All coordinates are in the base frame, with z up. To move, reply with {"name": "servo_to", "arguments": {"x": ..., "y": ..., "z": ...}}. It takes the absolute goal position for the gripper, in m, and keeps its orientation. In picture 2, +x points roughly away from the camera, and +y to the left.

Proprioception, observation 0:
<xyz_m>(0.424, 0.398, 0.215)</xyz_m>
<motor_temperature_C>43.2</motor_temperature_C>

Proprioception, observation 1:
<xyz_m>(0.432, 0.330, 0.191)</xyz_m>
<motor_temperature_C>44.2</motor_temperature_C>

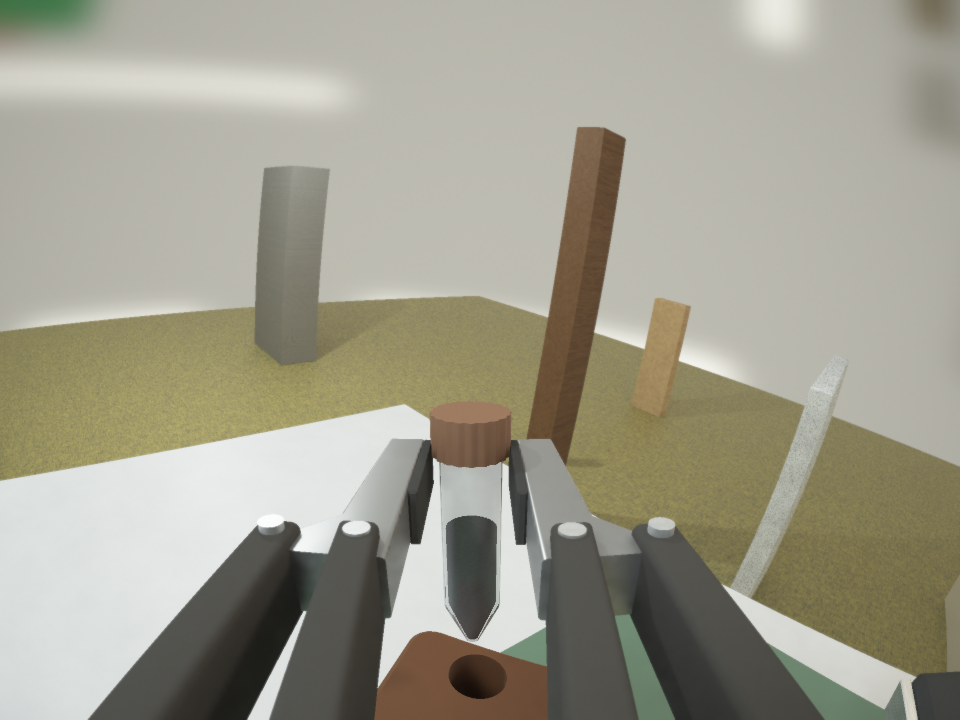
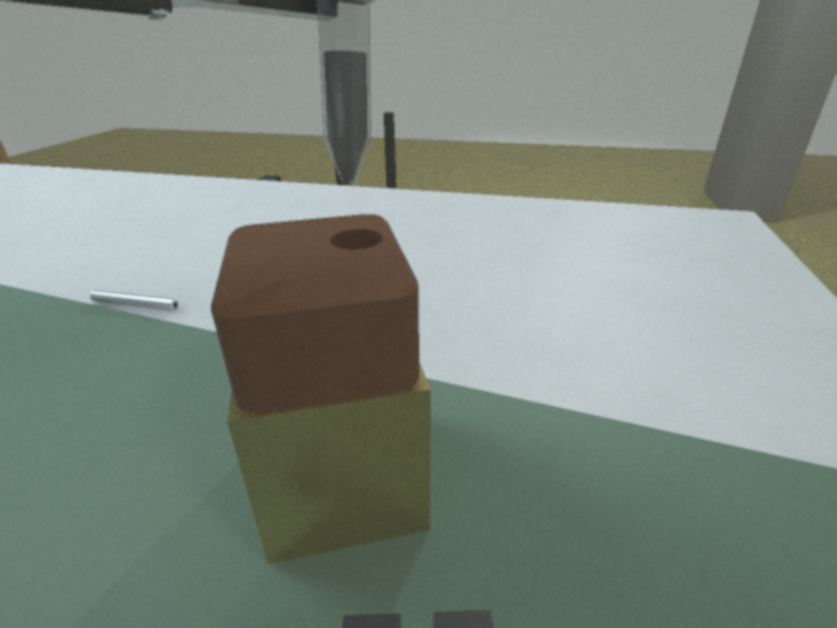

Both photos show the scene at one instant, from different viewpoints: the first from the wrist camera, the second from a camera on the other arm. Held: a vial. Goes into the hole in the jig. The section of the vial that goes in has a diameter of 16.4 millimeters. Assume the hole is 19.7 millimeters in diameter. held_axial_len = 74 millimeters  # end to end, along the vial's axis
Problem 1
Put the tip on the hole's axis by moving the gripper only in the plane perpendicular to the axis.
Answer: {"name": "servo_to", "arguments": {"x": 0.428, "y": 0.329, "z": 0.191}}
